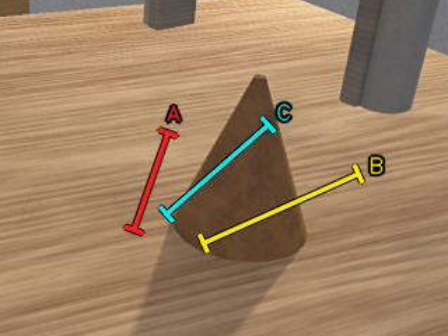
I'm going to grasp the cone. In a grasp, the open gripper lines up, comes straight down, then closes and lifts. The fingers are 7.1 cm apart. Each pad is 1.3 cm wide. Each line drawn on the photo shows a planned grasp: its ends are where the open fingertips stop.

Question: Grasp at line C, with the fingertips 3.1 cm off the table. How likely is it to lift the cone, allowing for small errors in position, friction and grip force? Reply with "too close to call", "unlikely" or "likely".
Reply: likely
